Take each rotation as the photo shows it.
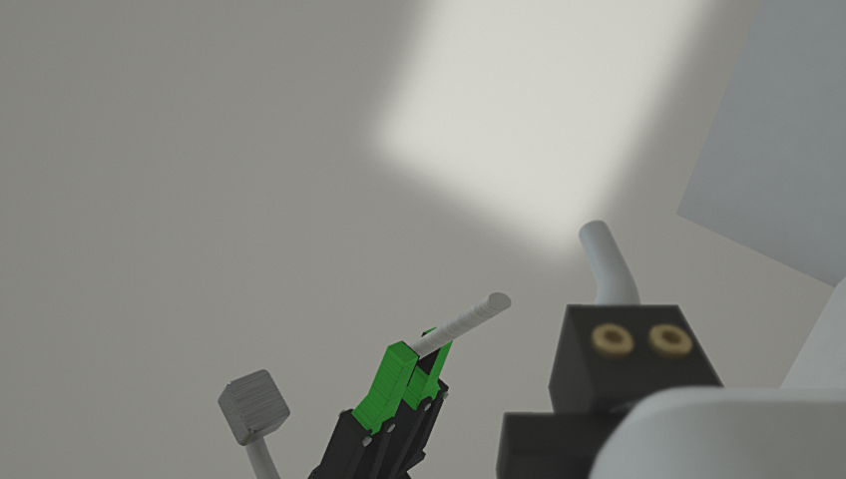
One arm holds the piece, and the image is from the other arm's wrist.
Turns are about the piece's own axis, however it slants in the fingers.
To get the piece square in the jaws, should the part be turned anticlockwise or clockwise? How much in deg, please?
Anticlockwise, 10°
